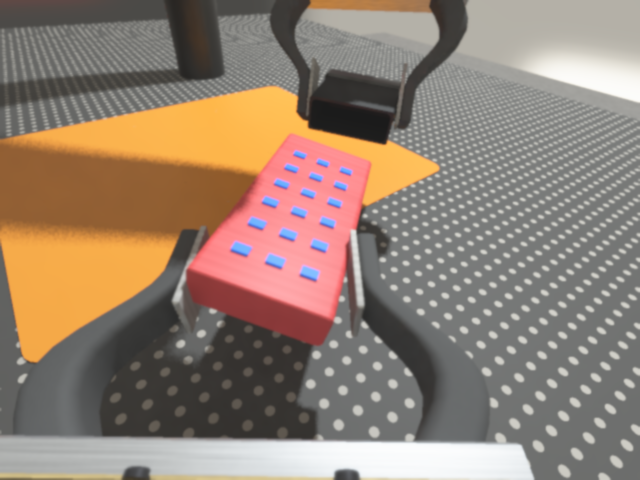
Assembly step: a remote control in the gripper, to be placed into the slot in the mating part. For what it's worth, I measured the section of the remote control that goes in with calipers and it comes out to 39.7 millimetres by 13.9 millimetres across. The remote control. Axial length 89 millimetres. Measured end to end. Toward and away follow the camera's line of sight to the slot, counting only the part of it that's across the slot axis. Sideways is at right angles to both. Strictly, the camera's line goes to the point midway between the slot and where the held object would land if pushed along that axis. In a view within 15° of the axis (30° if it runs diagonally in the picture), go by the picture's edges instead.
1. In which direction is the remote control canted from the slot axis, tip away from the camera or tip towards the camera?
Away
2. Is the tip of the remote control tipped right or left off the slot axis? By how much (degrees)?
Left, 1°
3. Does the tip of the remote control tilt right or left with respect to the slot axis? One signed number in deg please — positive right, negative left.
-1
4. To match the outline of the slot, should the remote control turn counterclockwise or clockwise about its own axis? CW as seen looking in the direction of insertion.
Counterclockwise
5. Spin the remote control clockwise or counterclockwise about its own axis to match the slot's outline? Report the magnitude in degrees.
Counterclockwise, 9°
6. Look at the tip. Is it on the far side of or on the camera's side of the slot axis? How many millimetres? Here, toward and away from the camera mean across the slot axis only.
Far side, 8 mm
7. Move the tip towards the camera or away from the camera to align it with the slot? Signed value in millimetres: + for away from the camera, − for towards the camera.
-8
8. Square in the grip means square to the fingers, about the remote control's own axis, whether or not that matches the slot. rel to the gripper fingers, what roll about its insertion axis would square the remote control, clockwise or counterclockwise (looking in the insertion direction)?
counterclockwise
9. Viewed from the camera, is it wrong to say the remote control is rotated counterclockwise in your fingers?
Yes
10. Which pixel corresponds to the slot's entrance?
(348, 121)
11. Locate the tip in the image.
(326, 160)
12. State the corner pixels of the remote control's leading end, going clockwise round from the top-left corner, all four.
(289, 132), (371, 162), (361, 186), (284, 158)
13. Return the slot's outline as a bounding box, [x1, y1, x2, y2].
[309, 98, 391, 142]
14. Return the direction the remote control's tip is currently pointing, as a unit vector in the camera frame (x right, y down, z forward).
[0.23, -0.64, 0.74]
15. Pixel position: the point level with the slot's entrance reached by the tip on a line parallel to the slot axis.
(341, 133)
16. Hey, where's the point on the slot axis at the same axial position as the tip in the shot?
(334, 147)
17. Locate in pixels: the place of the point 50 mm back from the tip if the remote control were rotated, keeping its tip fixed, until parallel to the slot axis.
(291, 226)
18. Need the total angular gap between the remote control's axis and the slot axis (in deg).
3°
